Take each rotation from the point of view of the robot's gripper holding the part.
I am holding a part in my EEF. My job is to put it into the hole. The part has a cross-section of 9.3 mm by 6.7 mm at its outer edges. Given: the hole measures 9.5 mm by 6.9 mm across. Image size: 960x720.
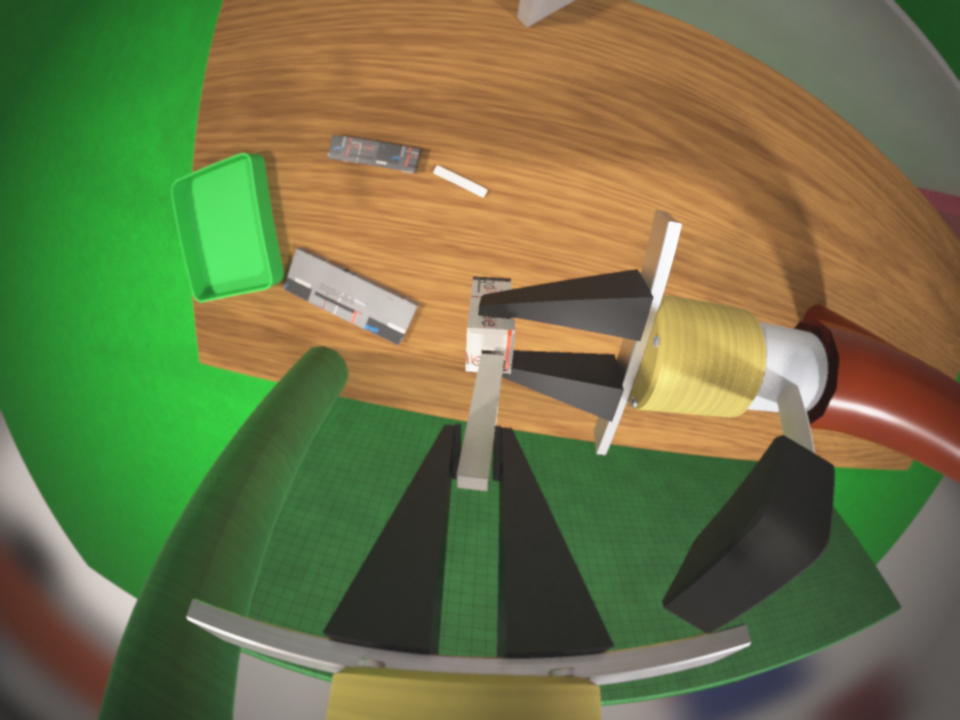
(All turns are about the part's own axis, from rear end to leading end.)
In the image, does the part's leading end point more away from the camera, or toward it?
away
